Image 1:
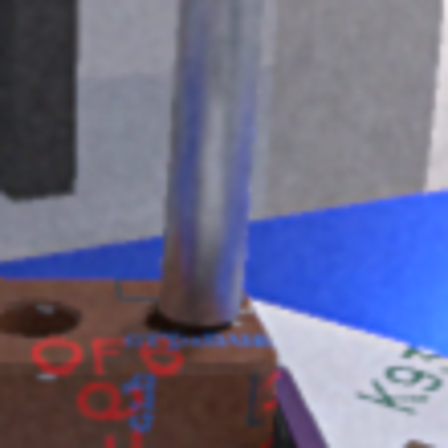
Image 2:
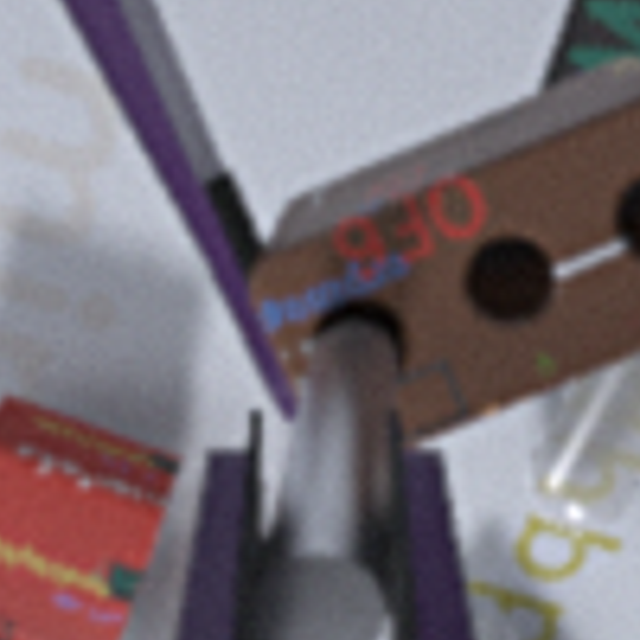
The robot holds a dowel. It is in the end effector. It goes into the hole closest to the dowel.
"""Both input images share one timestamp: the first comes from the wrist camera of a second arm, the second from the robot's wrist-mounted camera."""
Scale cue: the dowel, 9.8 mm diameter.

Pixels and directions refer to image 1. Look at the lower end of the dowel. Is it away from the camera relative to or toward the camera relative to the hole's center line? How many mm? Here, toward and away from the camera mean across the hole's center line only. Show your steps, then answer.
Image 1: tip at (199, 309), hole at (186, 317)
Image 2: tip at (353, 366), hole at (361, 341)
Let g be the gap along the axis, d the offset away from image 1's camera, and s the offset to the right in image 1
s ≈ 1.5 mm
In image 1 it looks 1.2 mm out along the axis: 0.92 g + 0.39 d = 1.2
In image 2 it looks 2.8 mm out along the axis: 0.25 g + 0.91 d + 0.33 s = 2.8
Solving: g = 0.3 mm, d = 2.5 mm
=> away, 2.5 mm
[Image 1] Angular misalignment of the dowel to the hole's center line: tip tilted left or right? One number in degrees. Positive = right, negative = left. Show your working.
Tip at (199, 309)
30 mm back along its center line: (218, 58)
If it were straight, that would be at (214, 58)
The difference has a component of 3.9 px right
At about 8.99 px/mm, that's 3.9 / 8.99 = 0.4 mm
Its back end leans asin(0.4 / 30) = 1° that way, so its tip points left
=> -1
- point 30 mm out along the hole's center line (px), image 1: (200, 62)
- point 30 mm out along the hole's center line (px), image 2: (353, 422)
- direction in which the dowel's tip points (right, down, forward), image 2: [0.00, -0.22, 0.98]
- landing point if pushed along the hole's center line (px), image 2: (354, 366)
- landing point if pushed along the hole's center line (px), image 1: (199, 310)
